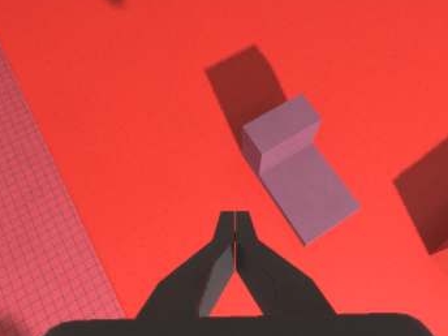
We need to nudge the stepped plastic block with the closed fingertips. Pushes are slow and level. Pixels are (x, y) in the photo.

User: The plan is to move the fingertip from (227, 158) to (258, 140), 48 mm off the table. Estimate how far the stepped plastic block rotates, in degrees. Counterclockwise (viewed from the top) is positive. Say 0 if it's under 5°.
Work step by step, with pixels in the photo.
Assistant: In the photo, it goes mostly right.
The center of mass is at (289, 156). Projected to the push's height, it's at (293, 142).
The push's line passes above the center of mass.
Pushing right, above the center of mass, turns it clockwise.
Answer: -9
